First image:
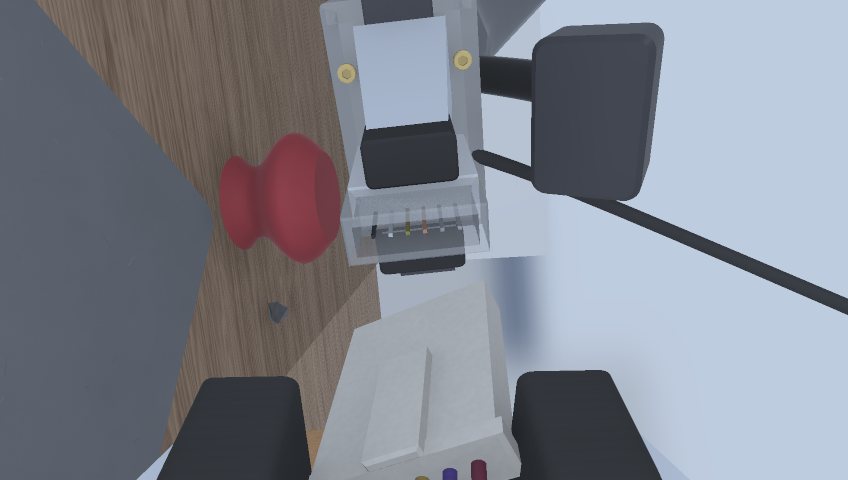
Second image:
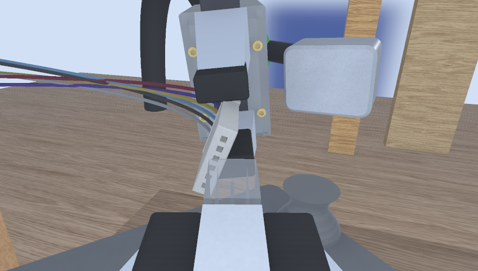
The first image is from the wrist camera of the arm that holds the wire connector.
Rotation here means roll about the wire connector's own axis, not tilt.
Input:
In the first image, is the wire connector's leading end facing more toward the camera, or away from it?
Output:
away
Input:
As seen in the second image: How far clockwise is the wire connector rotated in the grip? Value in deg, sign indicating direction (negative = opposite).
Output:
27
